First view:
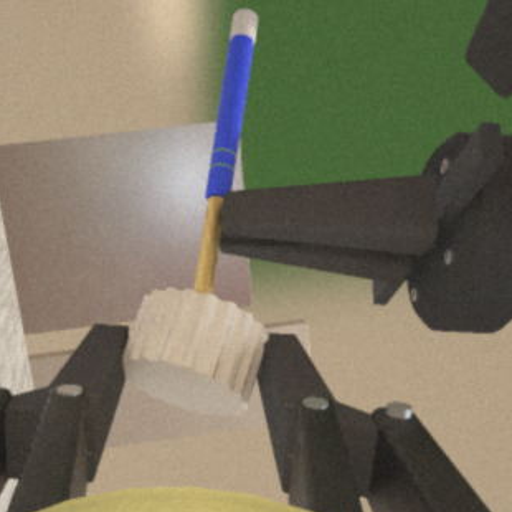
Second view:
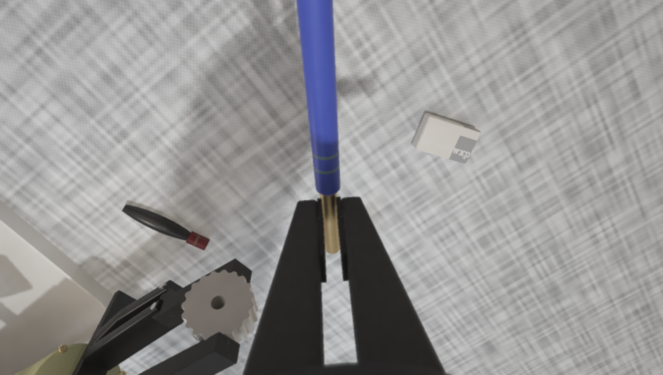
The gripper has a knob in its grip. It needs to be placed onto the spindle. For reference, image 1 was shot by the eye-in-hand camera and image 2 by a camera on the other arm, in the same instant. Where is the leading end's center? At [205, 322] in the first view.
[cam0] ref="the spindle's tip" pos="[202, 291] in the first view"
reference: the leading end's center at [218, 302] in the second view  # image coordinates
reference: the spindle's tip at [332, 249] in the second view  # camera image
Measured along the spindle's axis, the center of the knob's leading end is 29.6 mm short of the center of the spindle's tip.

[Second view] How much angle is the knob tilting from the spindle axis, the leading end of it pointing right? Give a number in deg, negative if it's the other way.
2
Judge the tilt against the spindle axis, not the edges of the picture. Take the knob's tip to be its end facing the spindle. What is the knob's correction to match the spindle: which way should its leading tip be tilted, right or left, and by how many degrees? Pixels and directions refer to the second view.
Left, 2 degrees
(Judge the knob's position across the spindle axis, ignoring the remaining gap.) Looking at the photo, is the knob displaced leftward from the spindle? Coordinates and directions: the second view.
Yes
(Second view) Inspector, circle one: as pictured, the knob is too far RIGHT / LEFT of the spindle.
Left
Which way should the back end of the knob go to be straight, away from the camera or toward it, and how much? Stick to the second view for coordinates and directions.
Toward the camera, 10 degrees.
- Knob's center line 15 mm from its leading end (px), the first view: [187, 374]
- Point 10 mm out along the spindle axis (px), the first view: [198, 319]
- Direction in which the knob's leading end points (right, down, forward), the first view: [0.30, -0.90, 0.31]
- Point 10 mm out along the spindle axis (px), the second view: [333, 263]
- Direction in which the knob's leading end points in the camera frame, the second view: [0.05, -0.63, -0.78]
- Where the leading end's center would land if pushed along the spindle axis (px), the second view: [200, 265]
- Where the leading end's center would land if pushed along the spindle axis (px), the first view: [221, 217]
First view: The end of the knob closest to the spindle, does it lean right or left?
It leans right.
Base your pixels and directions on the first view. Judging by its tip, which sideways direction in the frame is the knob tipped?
Right
